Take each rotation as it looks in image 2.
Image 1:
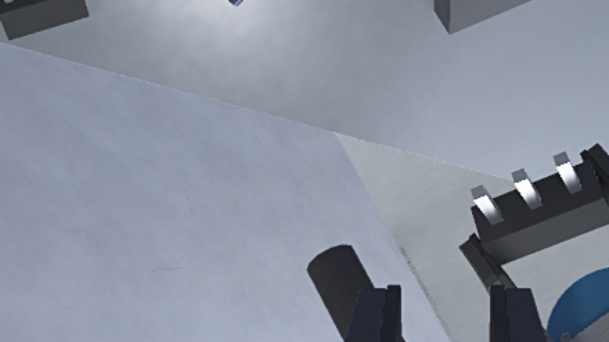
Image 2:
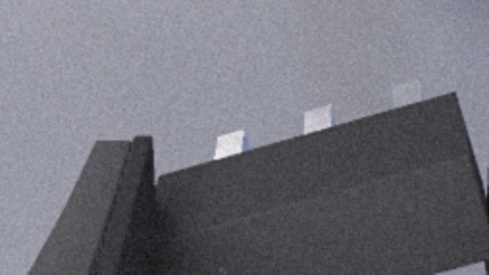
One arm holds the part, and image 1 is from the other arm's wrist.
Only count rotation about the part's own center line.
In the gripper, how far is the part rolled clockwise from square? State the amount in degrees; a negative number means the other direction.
-17
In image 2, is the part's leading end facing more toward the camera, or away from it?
Away
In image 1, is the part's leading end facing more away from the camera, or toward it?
Toward
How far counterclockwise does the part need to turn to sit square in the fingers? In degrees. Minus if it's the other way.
-17
